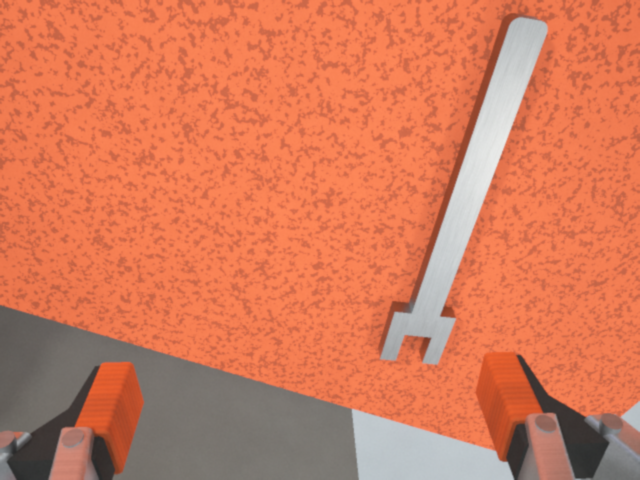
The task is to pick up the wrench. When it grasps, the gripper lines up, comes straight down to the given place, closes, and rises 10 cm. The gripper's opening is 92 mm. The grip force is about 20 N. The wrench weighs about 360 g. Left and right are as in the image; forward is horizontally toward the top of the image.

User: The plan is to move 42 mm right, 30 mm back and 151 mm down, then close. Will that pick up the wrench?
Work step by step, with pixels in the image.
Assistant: Open fingertips: (298, 203) and (467, 199)
Their height above the table: 5 mm
Way in: a finger hits the wrench at (473, 191).
Answer: No
